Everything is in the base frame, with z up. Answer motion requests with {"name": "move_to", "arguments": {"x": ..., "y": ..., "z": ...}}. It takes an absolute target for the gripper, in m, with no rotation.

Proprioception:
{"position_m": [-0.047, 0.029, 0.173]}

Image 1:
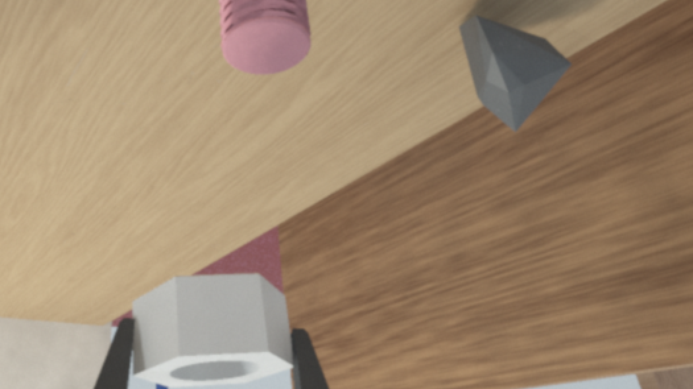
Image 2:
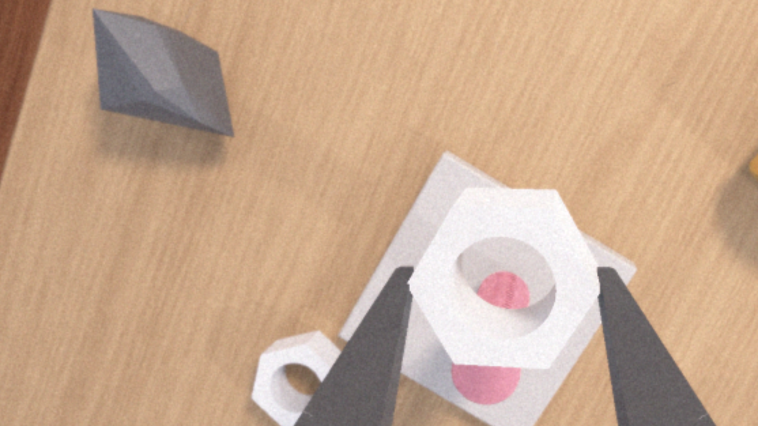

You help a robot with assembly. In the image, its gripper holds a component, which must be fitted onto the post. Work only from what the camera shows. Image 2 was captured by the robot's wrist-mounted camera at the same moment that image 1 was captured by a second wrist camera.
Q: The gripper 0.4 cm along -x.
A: {"name": "move_to", "arguments": {"x": -0.051, "y": 0.029, "z": 0.173}}
